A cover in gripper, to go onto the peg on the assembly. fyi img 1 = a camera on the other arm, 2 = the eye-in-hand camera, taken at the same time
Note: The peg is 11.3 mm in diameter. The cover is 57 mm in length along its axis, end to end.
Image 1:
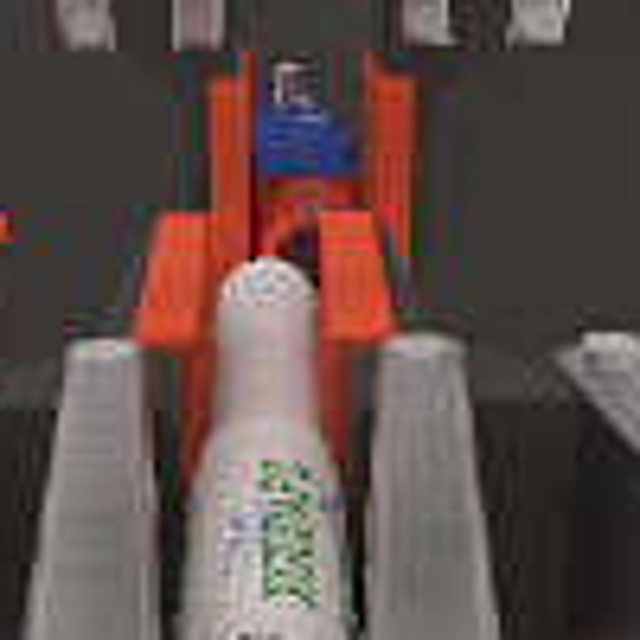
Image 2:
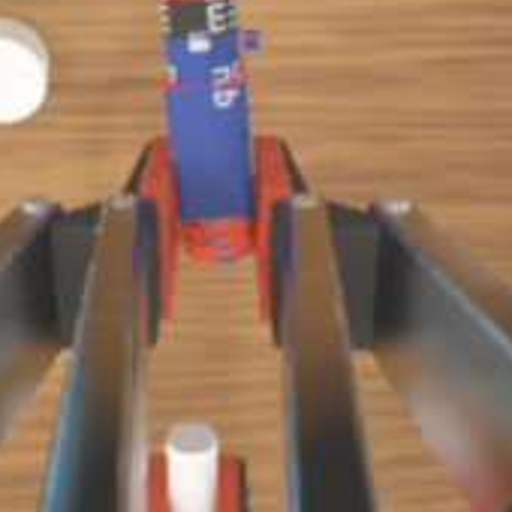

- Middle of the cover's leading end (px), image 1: [315, 261]
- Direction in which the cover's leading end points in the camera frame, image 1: [0.03, 0.42, -0.91]
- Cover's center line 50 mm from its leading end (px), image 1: [287, 143]
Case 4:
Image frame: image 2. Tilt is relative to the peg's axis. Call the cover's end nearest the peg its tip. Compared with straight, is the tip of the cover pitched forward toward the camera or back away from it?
The tip is pitched back away from the camera.
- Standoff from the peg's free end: 44.5 mm
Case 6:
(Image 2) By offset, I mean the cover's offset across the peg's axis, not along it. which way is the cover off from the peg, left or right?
right
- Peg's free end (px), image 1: [267, 305]
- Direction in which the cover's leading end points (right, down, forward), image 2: [0.09, 0.90, 0.42]
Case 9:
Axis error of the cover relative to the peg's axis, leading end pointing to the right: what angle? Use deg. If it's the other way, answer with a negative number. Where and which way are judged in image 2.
4.2
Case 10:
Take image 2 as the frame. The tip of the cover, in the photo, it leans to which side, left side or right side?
right
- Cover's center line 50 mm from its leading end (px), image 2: [200, 23]
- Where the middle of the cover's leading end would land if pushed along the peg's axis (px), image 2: [221, 412]
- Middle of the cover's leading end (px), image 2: [220, 245]
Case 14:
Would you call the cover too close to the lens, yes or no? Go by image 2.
No
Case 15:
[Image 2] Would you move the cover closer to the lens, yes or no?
Yes
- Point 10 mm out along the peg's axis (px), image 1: [267, 277]
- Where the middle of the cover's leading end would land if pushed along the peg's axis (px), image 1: [325, 380]
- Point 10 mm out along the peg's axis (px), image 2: [190, 401]
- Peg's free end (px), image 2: [191, 438]
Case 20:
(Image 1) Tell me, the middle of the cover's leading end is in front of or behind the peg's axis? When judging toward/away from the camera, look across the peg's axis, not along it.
Behind
